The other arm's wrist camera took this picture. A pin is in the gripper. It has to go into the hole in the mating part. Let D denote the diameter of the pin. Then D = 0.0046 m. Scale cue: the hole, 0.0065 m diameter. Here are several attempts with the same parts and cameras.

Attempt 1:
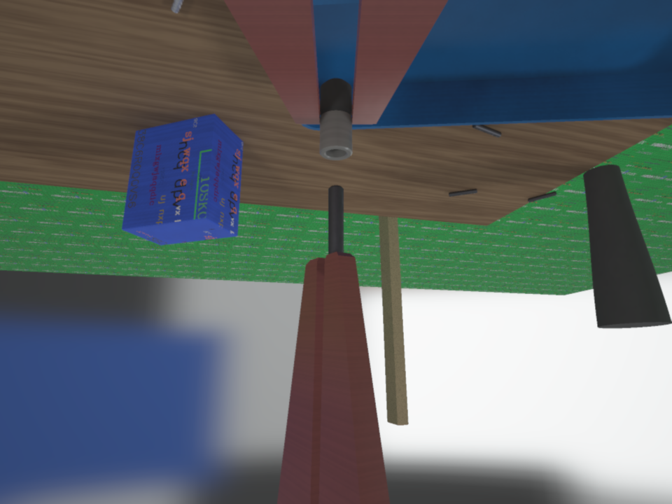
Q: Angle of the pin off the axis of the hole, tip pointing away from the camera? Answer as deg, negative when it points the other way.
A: 0

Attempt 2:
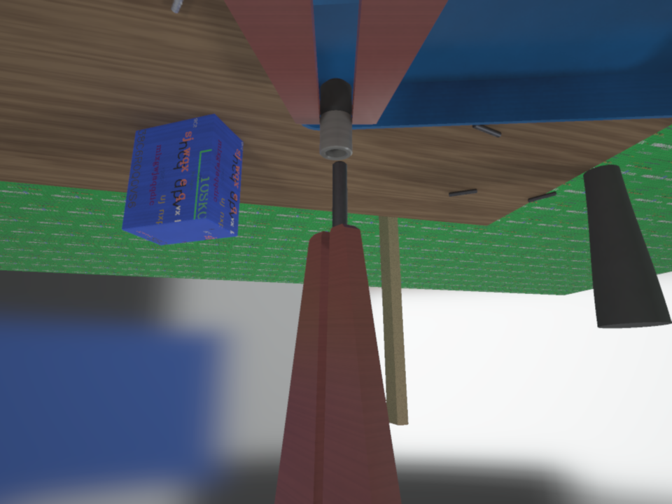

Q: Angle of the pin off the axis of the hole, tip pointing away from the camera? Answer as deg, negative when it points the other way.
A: 0

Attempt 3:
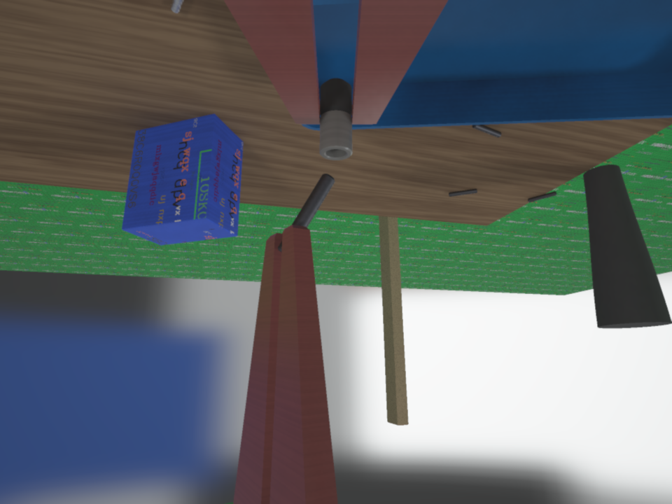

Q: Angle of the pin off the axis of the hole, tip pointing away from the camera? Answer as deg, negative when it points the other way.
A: -4

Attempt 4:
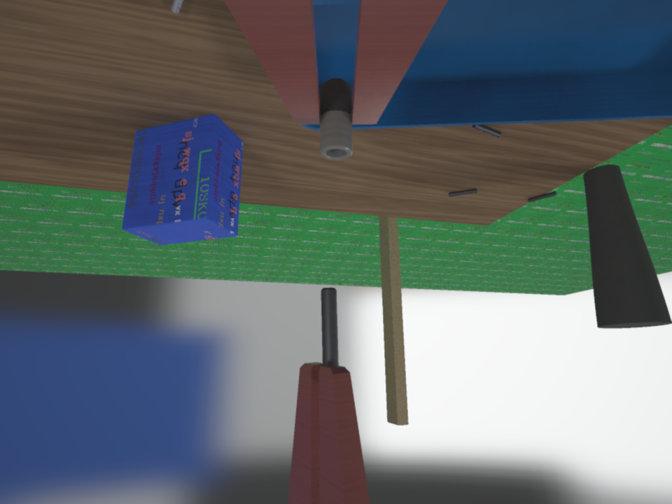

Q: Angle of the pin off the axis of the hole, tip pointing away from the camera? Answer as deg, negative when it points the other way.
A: -2

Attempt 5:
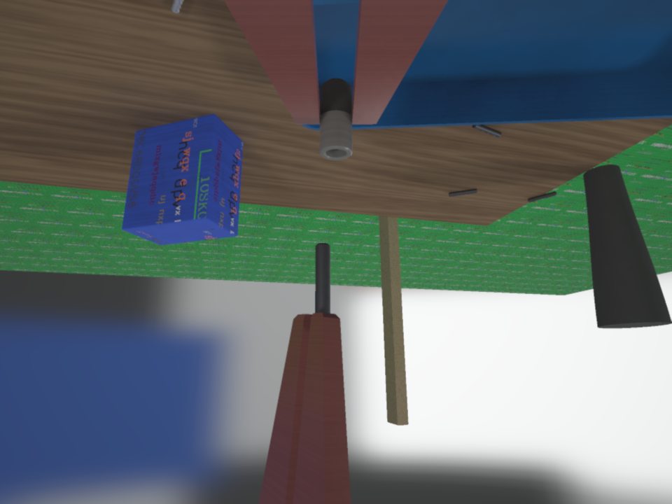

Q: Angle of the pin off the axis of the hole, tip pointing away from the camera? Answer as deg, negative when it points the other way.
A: 1

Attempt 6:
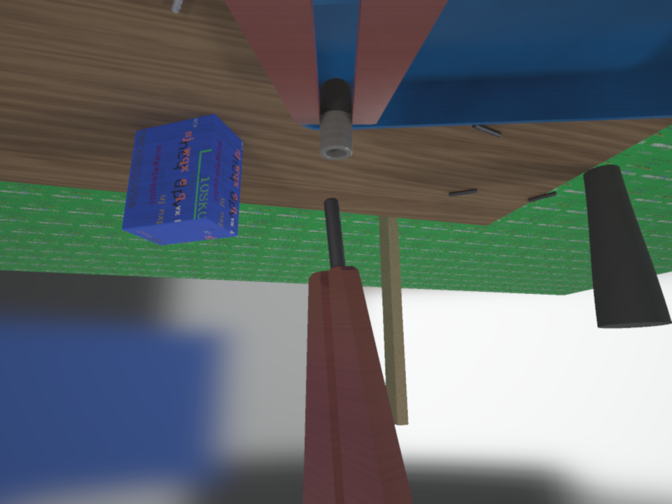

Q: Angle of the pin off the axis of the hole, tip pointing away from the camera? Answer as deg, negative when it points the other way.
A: 1

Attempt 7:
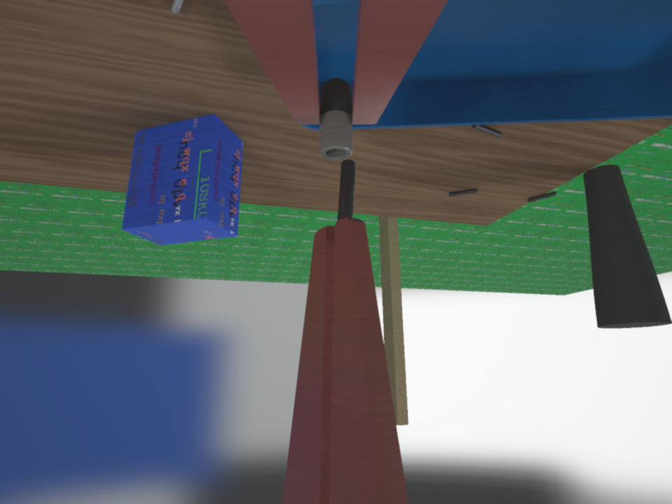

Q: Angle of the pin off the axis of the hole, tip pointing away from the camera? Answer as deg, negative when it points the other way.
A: 8

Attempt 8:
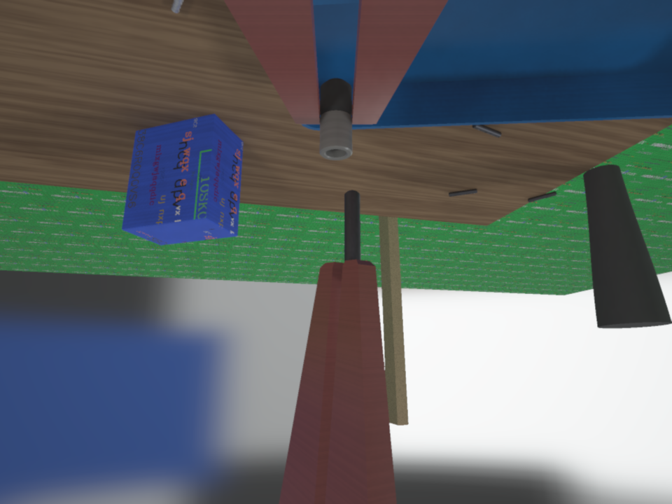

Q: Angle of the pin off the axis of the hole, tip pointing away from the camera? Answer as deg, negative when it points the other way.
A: 7
